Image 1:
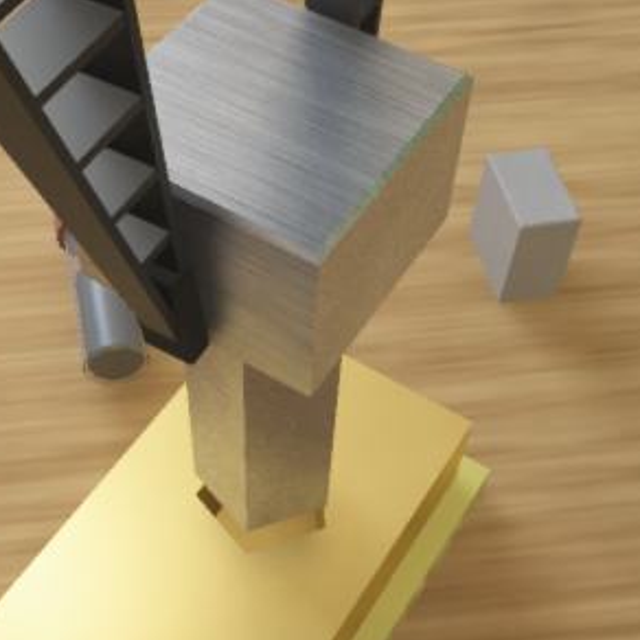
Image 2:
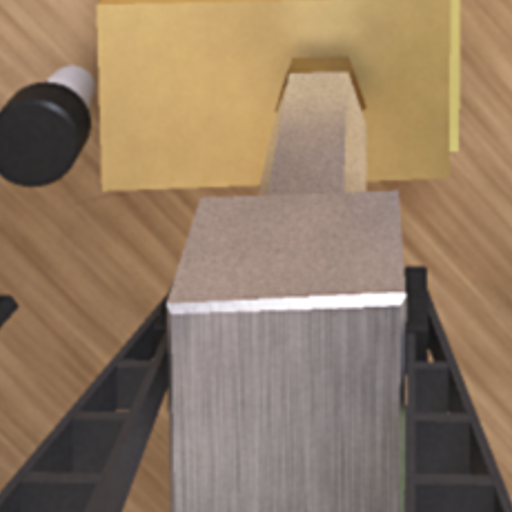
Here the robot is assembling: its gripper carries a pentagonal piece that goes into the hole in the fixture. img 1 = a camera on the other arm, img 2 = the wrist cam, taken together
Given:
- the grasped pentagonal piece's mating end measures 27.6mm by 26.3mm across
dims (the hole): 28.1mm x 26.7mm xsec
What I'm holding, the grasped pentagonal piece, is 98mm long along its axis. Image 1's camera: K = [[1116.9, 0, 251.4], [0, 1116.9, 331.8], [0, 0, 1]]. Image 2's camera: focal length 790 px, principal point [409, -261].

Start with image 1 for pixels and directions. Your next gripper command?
It's lined up and straight, so slide it straight in.
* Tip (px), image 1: [266, 470]
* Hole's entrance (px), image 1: [265, 492]
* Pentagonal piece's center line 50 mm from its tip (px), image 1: [267, 319]
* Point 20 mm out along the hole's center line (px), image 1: [267, 442]
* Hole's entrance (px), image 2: [320, 95]
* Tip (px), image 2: [319, 111]
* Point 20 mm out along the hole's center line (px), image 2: [317, 132]
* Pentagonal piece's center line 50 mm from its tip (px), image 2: [307, 226]
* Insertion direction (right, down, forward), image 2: [-0.06, -0.08, 1.00]
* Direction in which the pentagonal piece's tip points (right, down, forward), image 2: [-0.06, -0.07, 1.00]
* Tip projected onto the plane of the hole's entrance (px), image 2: [320, 95]
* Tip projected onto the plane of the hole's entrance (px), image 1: [265, 492]
